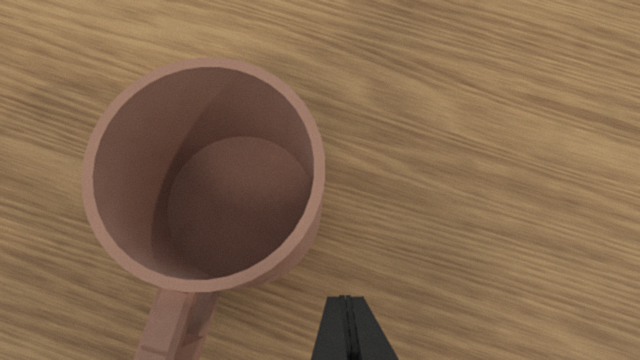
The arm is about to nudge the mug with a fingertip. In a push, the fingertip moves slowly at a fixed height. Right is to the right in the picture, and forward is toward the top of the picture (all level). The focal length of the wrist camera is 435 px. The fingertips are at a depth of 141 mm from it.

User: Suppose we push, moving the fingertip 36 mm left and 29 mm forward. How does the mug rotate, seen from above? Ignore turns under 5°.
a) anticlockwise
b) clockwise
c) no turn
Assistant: c

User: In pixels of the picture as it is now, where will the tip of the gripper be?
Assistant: (237, 220)
